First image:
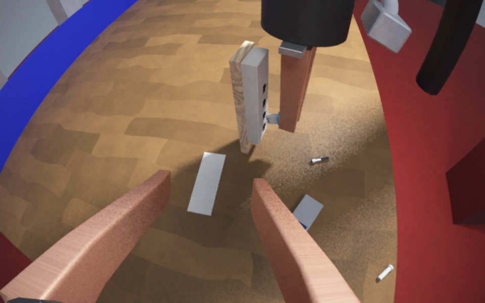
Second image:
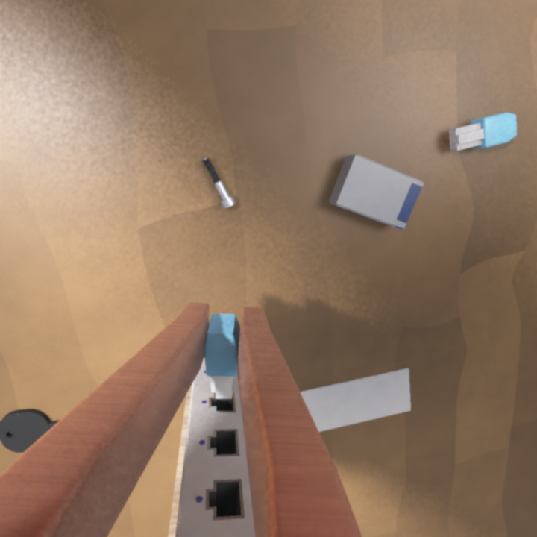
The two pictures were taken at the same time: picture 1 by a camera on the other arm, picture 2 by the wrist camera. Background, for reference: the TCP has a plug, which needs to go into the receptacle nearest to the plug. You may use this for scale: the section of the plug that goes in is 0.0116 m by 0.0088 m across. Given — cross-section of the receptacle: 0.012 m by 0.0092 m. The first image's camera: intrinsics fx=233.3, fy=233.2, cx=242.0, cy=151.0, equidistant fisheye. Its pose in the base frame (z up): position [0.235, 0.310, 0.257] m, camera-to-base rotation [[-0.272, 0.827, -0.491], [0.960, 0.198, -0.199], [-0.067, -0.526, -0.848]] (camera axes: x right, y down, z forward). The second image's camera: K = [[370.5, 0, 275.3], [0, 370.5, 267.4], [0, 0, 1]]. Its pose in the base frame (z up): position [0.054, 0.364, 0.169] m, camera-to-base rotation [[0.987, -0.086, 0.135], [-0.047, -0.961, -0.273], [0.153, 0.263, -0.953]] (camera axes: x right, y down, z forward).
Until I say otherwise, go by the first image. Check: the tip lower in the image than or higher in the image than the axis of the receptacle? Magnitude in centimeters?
0.2 cm lower
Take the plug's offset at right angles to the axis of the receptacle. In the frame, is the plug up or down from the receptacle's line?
It's down from the line in the frame.
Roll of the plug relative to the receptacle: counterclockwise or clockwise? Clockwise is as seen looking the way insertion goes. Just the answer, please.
Clockwise
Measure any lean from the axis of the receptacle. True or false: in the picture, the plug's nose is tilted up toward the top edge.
False
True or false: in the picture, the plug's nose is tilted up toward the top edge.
False
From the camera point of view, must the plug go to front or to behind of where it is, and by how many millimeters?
To front, 3 mm
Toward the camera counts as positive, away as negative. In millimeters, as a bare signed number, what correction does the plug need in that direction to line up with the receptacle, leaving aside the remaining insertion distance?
3
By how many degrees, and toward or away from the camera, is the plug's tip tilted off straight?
9 degrees, away from the camera.
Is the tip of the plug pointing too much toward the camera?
No
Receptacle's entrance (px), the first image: (264, 115)
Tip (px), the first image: (267, 118)
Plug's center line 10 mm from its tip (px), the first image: (274, 118)
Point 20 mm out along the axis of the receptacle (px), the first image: (279, 120)
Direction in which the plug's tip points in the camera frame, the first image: [-0.89, -0.08, 0.44]
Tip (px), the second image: (225, 387)
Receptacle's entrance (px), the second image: (224, 402)
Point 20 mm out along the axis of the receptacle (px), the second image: (227, 359)
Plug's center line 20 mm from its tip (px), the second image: (223, 353)
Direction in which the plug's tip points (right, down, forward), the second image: [-0.03, 0.86, 0.52]
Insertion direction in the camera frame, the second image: [-0.10, 0.96, 0.25]
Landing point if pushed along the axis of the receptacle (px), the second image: (224, 397)
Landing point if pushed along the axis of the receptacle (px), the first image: (263, 117)
